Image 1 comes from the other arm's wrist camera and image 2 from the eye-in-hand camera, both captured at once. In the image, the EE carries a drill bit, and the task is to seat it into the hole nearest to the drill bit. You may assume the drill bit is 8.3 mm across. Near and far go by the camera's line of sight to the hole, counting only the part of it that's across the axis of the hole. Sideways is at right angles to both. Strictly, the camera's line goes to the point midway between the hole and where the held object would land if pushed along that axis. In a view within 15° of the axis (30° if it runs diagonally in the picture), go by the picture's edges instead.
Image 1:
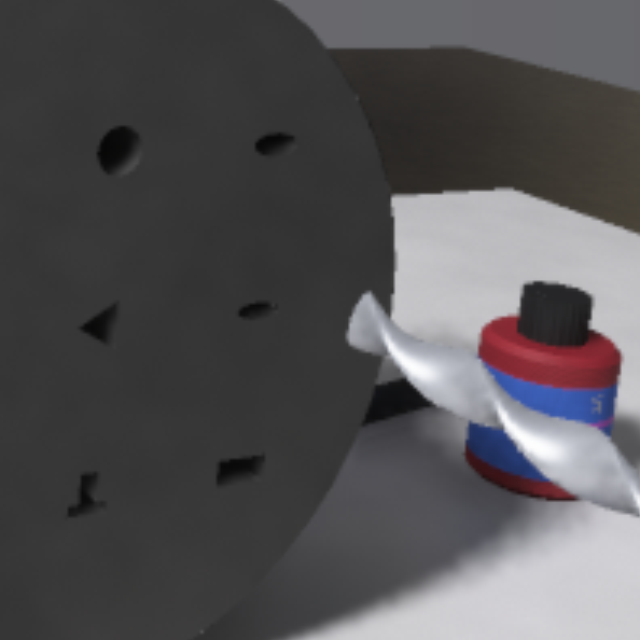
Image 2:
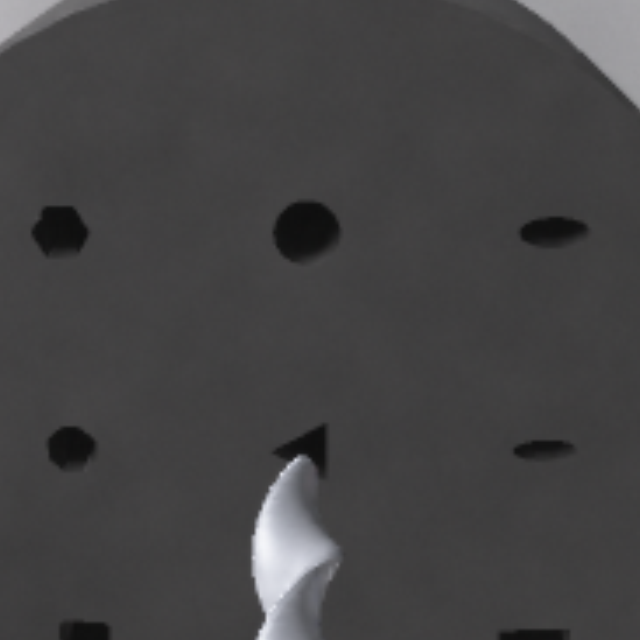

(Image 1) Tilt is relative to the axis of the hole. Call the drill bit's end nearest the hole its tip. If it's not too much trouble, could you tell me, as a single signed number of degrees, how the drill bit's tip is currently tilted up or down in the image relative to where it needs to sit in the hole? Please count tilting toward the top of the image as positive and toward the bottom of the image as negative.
+4°
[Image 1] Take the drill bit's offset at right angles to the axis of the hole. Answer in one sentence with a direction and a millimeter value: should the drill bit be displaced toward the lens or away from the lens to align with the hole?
It should be displaced 3 mm toward the lens.
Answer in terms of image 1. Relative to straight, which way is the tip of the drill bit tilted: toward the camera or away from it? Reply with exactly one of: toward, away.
toward
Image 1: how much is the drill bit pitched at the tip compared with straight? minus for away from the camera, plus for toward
+3°
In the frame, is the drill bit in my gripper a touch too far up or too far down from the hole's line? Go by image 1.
down
